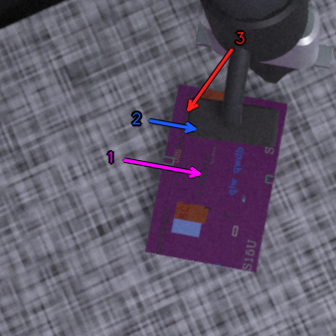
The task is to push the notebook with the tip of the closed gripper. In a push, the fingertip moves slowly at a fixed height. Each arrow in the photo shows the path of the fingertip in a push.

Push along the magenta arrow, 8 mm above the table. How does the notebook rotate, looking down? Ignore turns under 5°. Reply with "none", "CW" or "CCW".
none

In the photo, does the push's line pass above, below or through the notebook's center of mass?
Through it

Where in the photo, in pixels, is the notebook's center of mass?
(217, 178)

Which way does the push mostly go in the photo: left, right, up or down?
right
